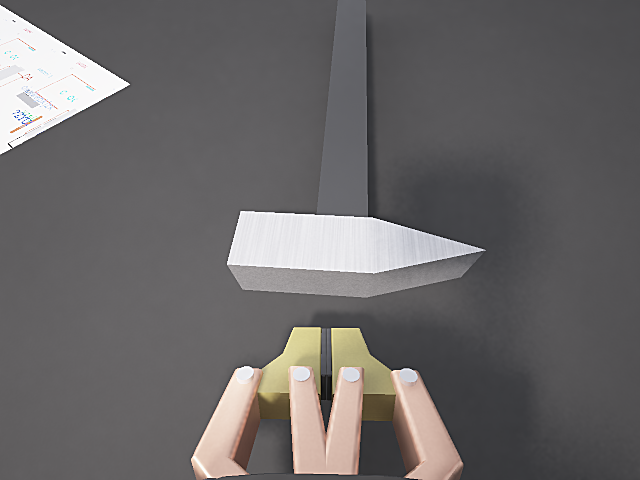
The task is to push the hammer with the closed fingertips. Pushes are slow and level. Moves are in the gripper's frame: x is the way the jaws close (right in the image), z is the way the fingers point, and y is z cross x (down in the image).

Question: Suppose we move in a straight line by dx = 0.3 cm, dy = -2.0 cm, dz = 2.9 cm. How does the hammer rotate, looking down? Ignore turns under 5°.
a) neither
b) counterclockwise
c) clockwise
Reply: a
